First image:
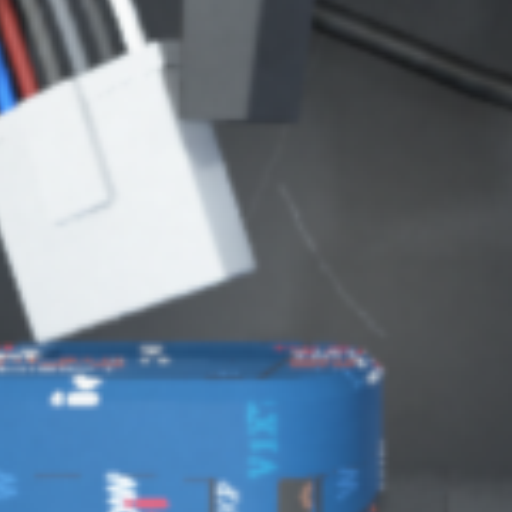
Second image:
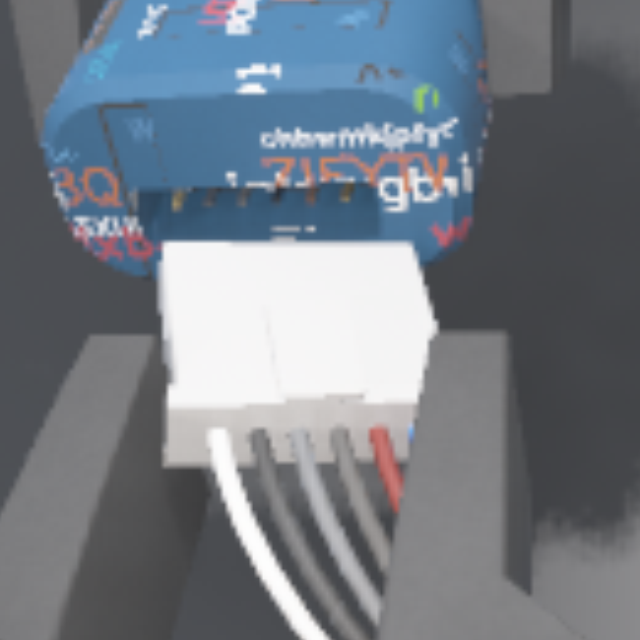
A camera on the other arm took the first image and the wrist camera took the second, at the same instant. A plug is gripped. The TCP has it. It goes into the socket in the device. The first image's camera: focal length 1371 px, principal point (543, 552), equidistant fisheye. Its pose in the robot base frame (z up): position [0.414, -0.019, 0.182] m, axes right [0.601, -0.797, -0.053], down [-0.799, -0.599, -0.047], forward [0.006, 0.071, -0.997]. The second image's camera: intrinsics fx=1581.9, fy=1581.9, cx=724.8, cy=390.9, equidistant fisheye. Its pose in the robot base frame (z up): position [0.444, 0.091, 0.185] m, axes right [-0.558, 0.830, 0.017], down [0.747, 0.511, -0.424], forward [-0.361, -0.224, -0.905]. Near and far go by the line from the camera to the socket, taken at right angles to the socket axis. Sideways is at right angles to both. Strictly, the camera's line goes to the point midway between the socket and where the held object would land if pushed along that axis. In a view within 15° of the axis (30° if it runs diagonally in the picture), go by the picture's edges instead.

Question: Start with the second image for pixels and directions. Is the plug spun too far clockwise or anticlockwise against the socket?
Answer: clockwise
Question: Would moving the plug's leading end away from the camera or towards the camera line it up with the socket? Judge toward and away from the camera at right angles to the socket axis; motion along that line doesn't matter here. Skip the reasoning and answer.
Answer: towards
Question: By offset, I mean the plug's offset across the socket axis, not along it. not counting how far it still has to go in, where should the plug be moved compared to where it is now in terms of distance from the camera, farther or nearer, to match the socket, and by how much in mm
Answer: nearer, 2 mm
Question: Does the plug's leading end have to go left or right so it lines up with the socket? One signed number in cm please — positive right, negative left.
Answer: -0.4
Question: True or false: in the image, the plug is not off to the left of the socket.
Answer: True
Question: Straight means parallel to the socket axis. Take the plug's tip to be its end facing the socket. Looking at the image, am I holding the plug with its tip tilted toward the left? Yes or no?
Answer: Yes
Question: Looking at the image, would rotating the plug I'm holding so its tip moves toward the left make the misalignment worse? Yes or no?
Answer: Yes
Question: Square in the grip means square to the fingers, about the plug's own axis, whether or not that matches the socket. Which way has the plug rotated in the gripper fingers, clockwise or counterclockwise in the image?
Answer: Clockwise
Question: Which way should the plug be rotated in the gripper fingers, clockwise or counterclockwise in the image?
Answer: Counterclockwise
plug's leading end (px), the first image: (143, 307)
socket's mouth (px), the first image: (163, 353)
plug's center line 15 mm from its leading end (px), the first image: (89, 140)
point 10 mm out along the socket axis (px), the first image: (161, 231)
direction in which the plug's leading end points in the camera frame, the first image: [0.28, 0.92, 0.27]
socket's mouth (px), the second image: (255, 213)
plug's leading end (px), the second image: (286, 267)
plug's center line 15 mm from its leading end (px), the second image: (309, 390)
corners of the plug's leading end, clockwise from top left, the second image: (162, 239), (413, 242), (404, 293), (158, 293)
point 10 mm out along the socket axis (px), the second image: (229, 293)
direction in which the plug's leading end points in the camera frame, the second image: [-0.32, -0.67, 0.67]
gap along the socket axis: 0.3 cm
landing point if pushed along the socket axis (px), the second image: (293, 241)
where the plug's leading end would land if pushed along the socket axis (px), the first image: (144, 347)
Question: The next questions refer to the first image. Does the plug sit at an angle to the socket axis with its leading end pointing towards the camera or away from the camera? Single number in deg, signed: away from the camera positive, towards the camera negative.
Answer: -6
